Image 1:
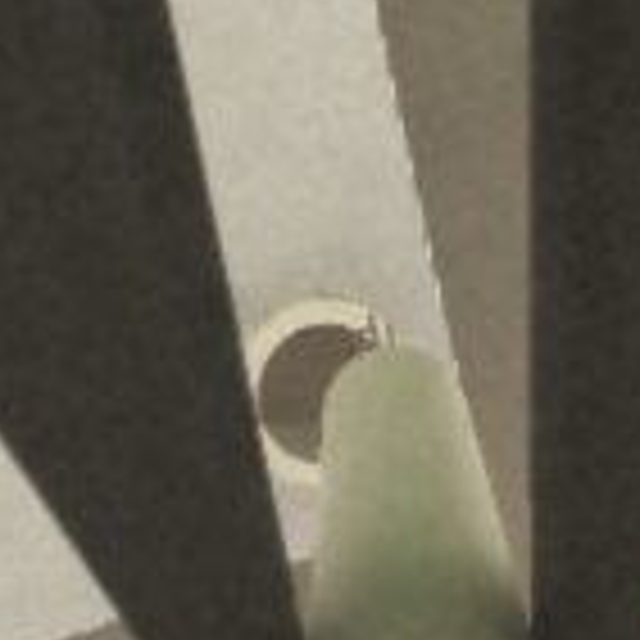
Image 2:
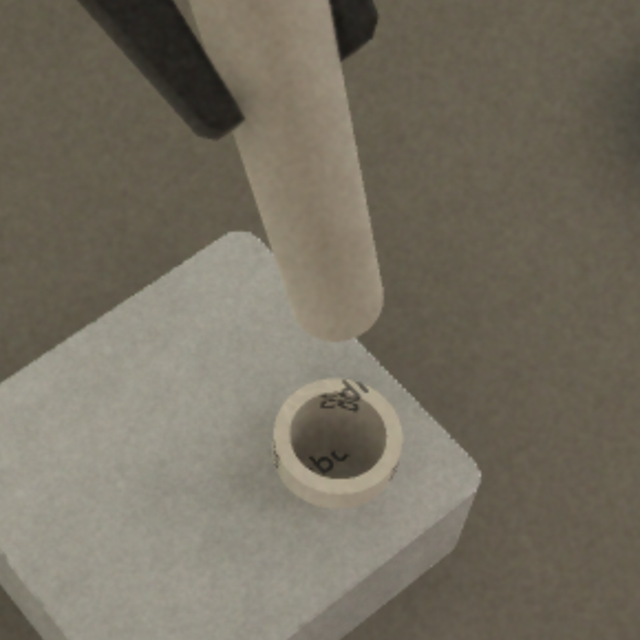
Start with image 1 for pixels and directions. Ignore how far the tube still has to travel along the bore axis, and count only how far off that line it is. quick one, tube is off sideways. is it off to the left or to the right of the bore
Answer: to the left
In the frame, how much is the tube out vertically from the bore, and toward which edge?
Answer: 4.7 mm, toward the top edge
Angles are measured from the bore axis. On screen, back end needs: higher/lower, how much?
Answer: Higher, 2°
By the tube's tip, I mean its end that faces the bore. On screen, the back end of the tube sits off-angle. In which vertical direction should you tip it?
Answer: Up
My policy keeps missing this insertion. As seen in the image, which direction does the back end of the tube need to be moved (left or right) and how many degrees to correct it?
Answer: Right, 13 degrees
